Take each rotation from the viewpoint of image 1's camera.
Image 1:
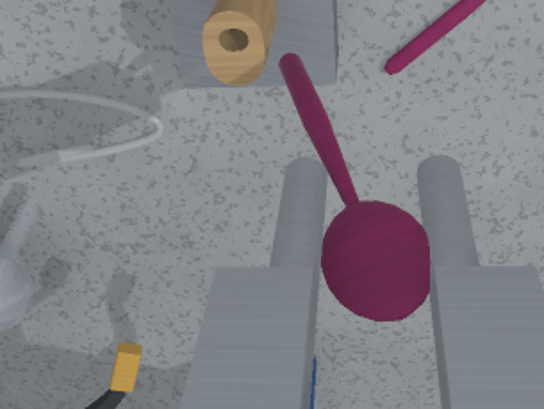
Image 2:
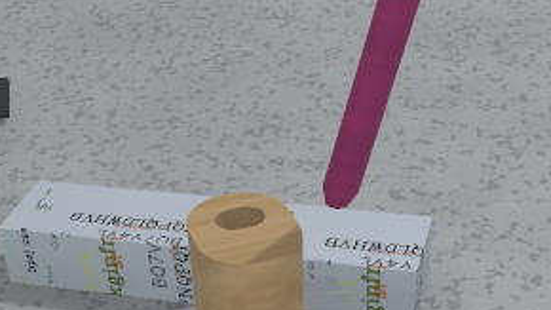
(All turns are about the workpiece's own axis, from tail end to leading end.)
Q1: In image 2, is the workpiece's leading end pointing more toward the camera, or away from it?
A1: away
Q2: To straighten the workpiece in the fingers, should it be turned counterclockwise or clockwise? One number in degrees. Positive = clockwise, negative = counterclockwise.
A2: 15
